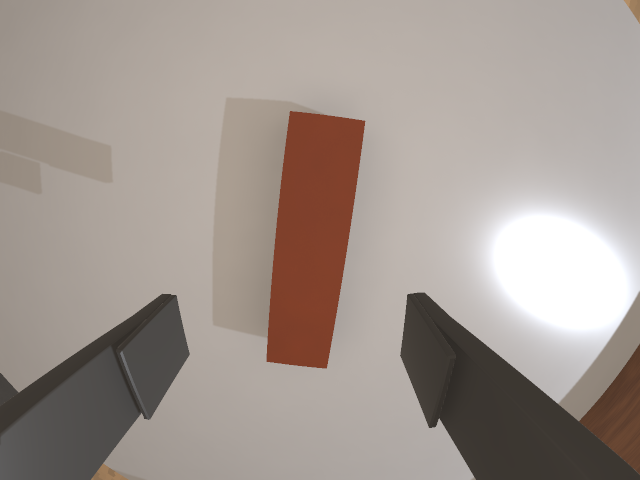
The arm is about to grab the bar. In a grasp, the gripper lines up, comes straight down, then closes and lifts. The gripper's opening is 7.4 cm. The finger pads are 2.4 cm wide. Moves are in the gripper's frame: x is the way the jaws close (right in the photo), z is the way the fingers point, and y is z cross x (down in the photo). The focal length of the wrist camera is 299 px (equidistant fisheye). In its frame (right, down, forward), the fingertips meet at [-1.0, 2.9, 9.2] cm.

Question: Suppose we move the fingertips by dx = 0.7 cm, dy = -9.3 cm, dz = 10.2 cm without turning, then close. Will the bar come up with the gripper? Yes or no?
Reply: No

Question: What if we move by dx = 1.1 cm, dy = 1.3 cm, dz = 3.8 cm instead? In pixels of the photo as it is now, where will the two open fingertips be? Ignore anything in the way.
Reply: [242, 311] and [403, 308]

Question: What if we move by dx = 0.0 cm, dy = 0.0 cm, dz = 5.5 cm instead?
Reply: [226, 272] and [374, 270]
